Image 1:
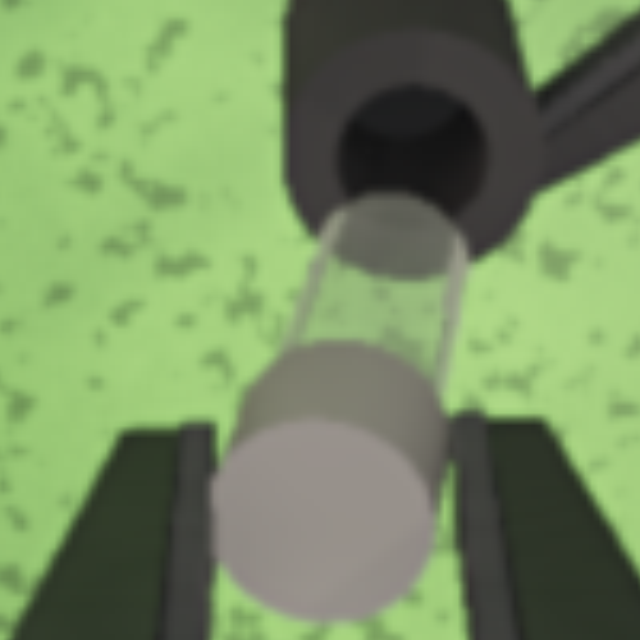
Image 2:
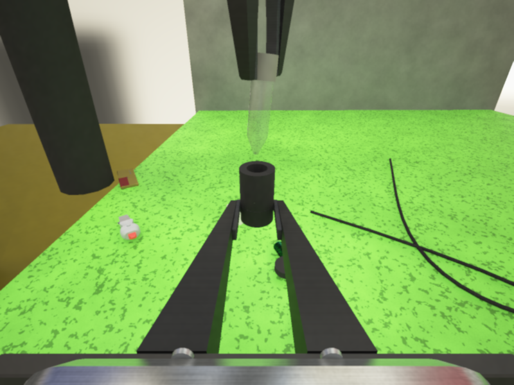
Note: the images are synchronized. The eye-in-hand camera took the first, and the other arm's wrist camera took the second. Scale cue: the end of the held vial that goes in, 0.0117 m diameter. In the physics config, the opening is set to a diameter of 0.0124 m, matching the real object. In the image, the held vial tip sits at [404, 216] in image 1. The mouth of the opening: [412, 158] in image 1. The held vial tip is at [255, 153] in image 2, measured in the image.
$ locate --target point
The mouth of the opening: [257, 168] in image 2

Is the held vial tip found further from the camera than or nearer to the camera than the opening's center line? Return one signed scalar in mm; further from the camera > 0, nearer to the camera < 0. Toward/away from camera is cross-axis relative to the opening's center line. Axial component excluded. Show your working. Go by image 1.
Image 1: tip at [404, 216], opening at [412, 158]
Image 2: tip at [255, 153], opening at [257, 168]
Let g be the gap along the axis, d the offset away from image 1's camera, and s the offset to the right in image 1
s ≈ -1.1 mm
In image 1 it looks 4.4 mm out along the axis: 0.34 g + 0.94 d + 0.01 s = 4.4
In image 2 it looks 8.1 mm out along the axis: 0.91 g + 0.24 d - 0.35 s = 8.1
Solving: g = 8.0 mm, d = 1.8 mm
Final answer: 1.8
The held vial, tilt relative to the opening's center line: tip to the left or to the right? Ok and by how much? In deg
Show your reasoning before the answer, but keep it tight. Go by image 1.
Tip at [404, 216]
50 mm back along its center line: [323, 512]
If it were straight, that would be at [434, 511]
The difference has a component of 110.9 px to the left
At about 16.38 px/mm, that's 110.9 / 16.38 = 6.8 mm
Its tail end leans asin(6.8 / 50) = 8° that way, so its tip points to the right
Final answer: right, 8 deg
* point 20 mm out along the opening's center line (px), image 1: [423, 250]
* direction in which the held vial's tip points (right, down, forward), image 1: [0.15, -0.44, 0.89]
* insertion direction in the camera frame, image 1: [0.01, -0.44, 0.90]
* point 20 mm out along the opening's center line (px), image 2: [257, 134]
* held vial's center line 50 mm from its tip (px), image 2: [264, 57]
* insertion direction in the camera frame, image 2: [0.00, 0.87, 0.50]
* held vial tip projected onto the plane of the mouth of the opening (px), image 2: [255, 166]
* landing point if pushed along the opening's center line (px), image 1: [401, 180]
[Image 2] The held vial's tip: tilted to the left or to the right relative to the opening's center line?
left
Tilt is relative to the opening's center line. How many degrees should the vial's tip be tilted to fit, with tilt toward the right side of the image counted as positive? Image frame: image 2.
5°
